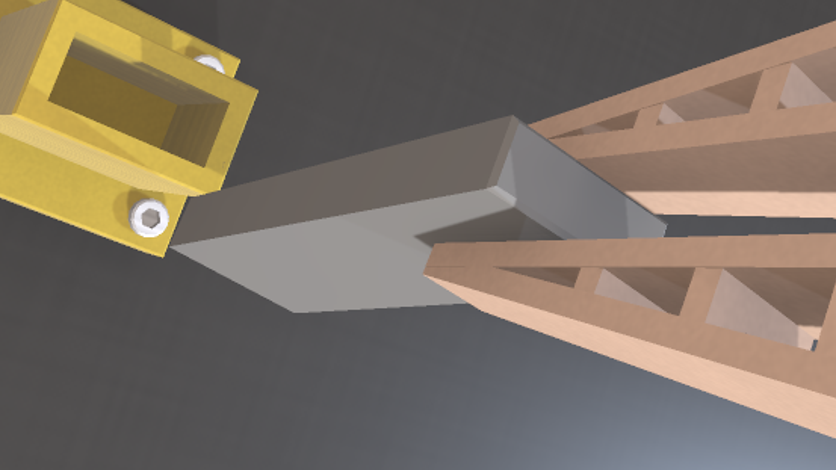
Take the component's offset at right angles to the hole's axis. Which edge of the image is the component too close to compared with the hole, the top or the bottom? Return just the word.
bottom
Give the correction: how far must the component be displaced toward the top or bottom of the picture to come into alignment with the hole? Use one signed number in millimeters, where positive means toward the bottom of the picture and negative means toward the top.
-20.4 mm
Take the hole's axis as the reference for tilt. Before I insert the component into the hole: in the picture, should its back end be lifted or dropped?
Dropped
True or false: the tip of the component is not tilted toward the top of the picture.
True
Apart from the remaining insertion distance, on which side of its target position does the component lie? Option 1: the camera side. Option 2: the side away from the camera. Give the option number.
2
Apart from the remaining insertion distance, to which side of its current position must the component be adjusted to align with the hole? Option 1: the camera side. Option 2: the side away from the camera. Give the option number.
1
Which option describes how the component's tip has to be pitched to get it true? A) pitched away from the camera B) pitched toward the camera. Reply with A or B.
A
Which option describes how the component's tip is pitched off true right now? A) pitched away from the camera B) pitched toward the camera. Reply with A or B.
B
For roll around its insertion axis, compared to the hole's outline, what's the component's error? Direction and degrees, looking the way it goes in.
Clockwise 7°
